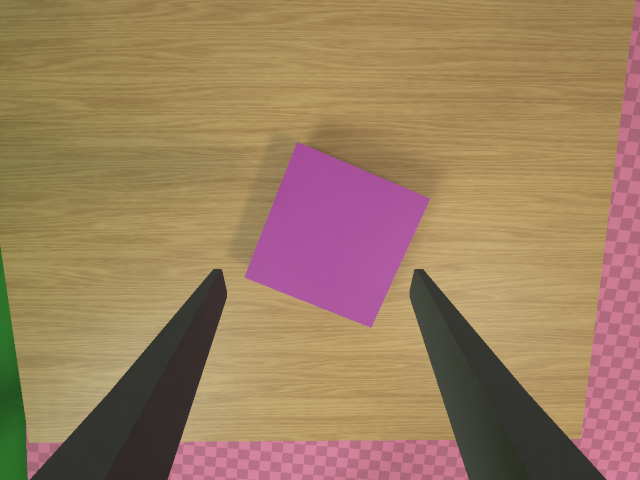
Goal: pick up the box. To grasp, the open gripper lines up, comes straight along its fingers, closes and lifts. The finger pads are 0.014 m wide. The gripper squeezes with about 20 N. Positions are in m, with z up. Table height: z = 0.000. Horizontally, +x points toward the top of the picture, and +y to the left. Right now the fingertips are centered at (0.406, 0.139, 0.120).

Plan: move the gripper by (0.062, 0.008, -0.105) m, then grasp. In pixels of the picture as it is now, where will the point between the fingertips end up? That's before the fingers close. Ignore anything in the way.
(307, 157)

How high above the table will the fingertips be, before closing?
0.016 m

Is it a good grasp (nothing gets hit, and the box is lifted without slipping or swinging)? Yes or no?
No

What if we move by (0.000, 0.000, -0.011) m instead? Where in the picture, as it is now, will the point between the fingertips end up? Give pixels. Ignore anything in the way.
(318, 274)

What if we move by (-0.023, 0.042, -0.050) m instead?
(244, 296)
